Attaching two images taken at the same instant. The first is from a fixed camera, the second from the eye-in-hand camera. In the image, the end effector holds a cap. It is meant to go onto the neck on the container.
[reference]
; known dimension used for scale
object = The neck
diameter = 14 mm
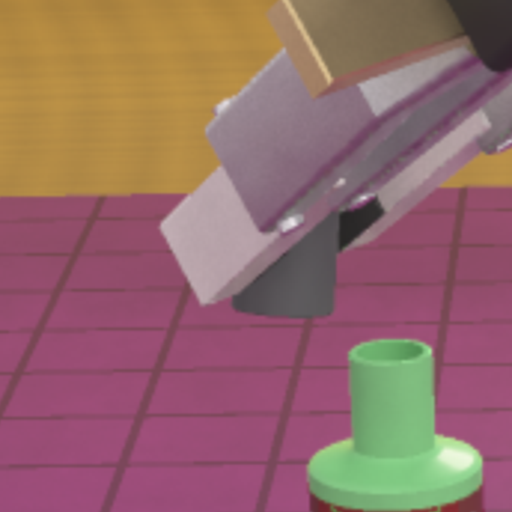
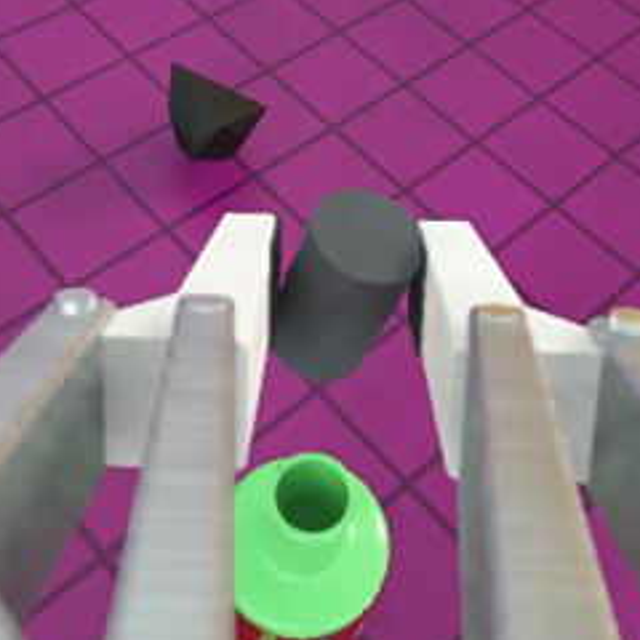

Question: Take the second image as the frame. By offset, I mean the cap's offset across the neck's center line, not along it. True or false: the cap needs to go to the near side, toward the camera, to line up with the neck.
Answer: True
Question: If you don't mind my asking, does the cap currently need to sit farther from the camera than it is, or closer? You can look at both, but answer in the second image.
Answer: closer
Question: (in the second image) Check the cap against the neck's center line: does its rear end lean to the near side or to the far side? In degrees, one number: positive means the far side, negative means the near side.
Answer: +5
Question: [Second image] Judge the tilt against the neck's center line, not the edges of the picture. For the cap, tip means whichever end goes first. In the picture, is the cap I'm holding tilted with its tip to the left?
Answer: Yes
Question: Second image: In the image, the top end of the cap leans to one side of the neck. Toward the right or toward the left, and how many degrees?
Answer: Toward the right, 10°
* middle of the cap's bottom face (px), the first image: (282, 310)
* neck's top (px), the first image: (390, 351)
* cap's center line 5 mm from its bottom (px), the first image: (284, 282)
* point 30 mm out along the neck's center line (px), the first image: (383, 179)
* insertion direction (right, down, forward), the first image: [0.05, 0.96, 0.26]
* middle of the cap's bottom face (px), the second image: (317, 335)
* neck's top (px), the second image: (312, 495)
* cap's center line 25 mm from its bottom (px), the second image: (362, 247)
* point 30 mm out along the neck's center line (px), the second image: (331, 408)
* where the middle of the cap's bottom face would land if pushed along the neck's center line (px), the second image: (316, 341)
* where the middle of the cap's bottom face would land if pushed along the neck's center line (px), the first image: (282, 320)
